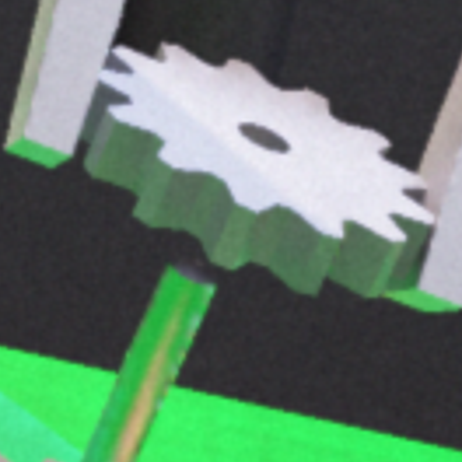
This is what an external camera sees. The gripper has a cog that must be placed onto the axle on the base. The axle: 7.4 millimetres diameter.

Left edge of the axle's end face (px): x=169, y=258
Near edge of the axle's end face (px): x=188, y=280
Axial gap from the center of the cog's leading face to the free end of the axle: 14 mm
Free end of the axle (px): x=193, y=270
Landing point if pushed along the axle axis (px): x=203, y=274
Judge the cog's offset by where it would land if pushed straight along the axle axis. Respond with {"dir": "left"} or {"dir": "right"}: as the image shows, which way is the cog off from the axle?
{"dir": "right"}
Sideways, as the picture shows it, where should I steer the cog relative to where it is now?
Further left
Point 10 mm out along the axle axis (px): x=220, y=209
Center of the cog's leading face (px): x=239, y=193
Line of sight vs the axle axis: 66 degrees
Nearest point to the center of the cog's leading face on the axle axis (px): x=229, y=188
